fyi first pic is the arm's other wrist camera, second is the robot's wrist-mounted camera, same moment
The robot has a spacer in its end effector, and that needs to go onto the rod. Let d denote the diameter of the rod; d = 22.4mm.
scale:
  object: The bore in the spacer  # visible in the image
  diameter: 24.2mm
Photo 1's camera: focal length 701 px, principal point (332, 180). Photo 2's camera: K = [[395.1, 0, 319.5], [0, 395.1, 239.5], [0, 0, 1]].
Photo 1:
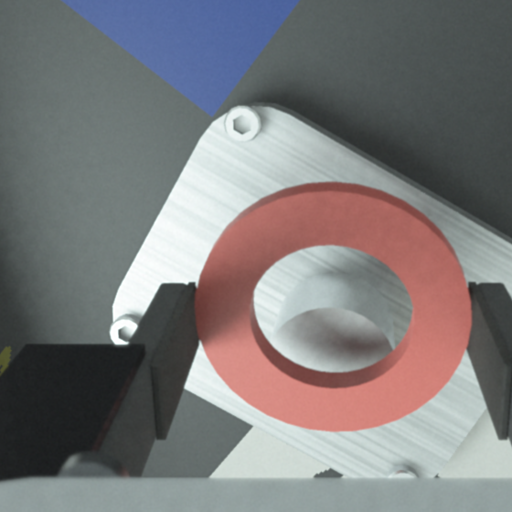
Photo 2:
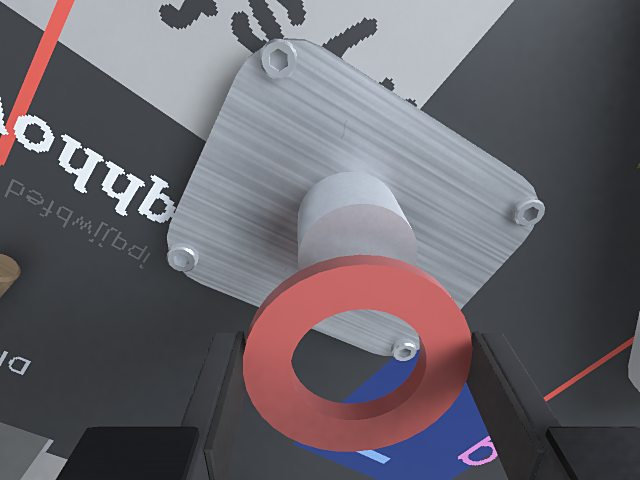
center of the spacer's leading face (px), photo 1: (333, 305)
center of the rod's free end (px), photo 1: (330, 369)
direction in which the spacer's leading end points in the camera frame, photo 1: [0.06, -0.35, 0.93]
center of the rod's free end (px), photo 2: (358, 258)
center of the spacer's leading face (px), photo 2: (355, 353)
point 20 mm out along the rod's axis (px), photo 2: (377, 333)
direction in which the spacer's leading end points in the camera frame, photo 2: [-0.06, -0.38, 0.93]
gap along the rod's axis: 8.7 mm
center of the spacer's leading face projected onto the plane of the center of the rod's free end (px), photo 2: (350, 322)
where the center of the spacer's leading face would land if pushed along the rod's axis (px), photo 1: (335, 284)
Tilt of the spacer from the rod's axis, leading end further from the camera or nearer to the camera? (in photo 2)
further
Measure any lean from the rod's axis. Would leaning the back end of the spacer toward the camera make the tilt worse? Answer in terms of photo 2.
Yes
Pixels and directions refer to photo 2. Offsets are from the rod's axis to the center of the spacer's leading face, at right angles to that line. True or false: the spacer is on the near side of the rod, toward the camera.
False
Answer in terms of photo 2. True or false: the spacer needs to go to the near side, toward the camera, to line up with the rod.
True
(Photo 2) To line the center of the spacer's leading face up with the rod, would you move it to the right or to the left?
right
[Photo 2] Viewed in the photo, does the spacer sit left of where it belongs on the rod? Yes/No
Yes
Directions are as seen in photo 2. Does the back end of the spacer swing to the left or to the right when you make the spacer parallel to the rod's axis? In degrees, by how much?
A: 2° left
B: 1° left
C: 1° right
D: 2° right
A
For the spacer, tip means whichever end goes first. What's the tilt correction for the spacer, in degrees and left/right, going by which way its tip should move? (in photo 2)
2° right
